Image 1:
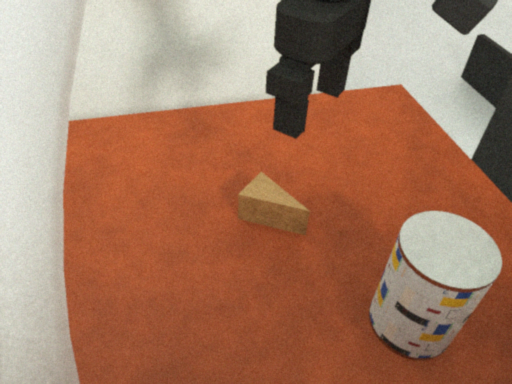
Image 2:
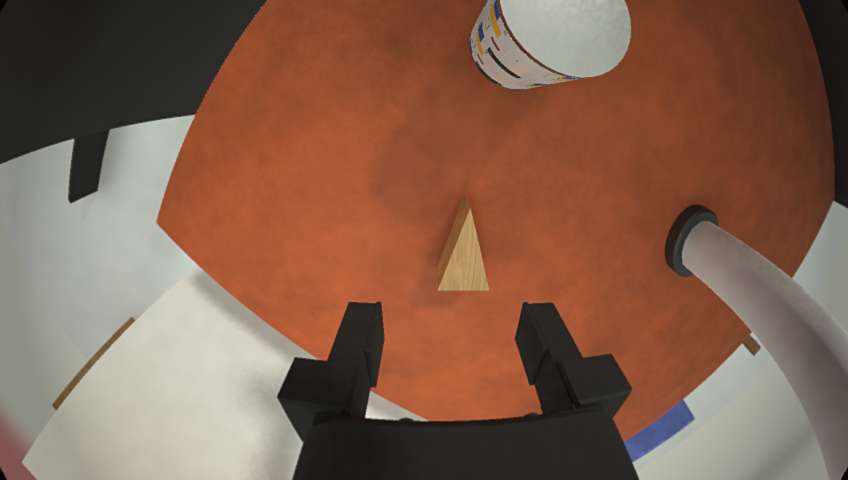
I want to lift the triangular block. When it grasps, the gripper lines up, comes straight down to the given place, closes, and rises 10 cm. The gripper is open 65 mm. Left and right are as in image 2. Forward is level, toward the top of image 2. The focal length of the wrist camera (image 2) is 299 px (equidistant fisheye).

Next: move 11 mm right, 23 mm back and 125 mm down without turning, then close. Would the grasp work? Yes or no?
Yes

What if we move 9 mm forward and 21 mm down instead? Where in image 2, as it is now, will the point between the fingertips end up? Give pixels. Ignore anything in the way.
[450, 281]

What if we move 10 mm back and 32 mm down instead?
[447, 301]

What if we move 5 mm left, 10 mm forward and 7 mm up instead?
[441, 315]

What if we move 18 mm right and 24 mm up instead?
[499, 356]
